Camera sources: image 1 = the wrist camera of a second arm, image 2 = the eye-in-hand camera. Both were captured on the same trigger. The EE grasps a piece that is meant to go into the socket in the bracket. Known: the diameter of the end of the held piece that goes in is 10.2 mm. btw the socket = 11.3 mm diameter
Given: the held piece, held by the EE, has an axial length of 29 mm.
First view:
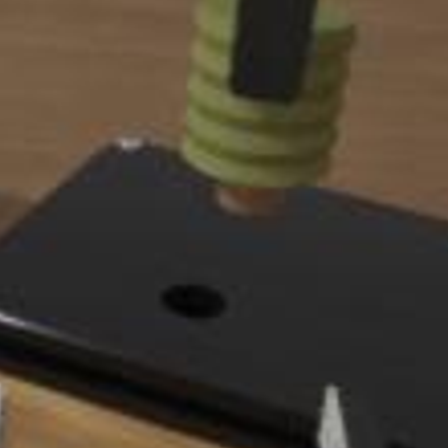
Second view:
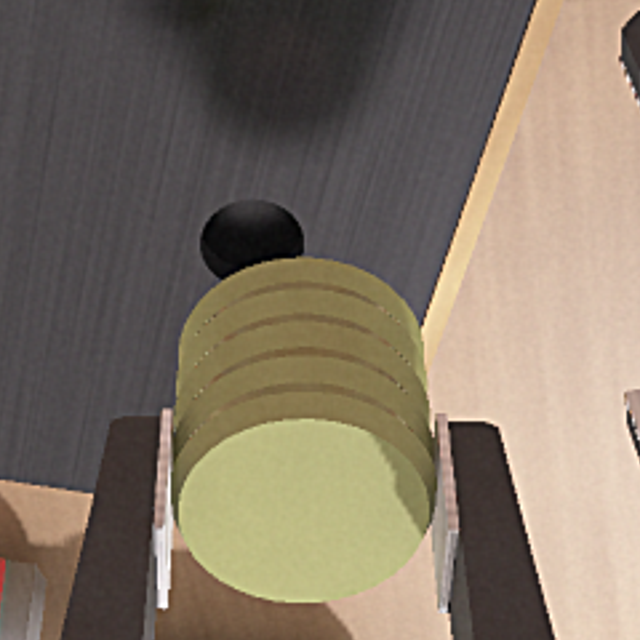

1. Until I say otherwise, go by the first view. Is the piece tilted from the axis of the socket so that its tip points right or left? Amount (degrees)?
right, 1 degree
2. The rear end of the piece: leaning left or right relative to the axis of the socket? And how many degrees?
left, 1 degree
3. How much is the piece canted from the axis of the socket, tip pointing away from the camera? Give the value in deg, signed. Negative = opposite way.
-1
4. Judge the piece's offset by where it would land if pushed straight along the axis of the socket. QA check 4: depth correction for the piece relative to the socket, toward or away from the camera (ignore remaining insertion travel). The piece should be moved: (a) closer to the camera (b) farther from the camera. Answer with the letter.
b
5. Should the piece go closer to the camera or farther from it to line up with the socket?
Farther
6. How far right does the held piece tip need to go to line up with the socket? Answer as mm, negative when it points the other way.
-6.4
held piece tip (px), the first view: (249, 201)
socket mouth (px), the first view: (193, 301)
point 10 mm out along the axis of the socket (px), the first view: (201, 249)
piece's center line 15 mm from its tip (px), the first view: (263, 106)
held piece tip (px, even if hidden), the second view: (300, 311)
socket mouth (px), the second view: (252, 244)
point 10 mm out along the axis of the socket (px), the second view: (253, 297)
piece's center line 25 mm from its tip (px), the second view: (303, 486)
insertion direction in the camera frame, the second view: [0.00, -0.67, 0.75]
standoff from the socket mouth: 21.9 mm
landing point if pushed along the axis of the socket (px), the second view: (293, 191)
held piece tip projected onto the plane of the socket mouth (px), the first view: (228, 321)
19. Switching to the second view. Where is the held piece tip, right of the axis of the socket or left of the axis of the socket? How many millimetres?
right, 4.6 mm
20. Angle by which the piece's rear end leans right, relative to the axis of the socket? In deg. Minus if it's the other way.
-1
